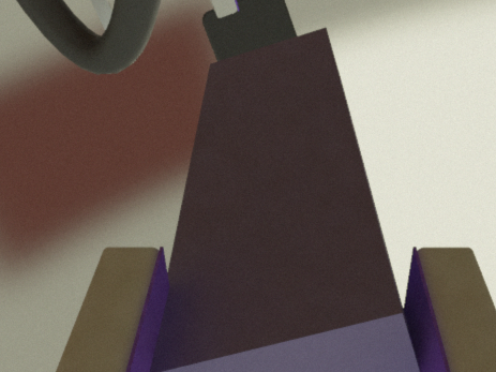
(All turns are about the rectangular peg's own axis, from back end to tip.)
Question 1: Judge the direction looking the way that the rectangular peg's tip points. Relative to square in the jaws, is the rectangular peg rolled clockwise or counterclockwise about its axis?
Counterclockwise

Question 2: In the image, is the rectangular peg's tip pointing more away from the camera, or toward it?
Away
